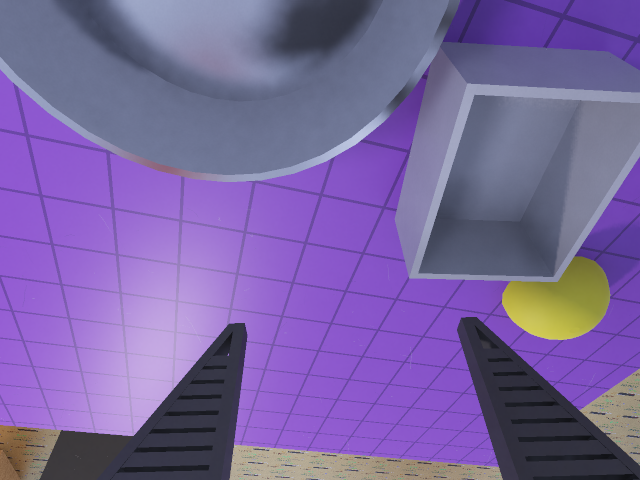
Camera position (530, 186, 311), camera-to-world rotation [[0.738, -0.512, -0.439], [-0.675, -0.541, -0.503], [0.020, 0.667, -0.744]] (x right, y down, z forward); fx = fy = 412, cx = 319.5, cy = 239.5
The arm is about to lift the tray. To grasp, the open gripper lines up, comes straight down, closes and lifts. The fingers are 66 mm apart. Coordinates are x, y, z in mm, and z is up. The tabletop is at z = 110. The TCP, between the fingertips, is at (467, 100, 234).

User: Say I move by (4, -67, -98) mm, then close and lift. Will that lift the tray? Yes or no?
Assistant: Yes

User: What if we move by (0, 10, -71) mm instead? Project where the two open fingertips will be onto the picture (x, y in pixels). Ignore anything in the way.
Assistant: (247, 181) and (402, 177)
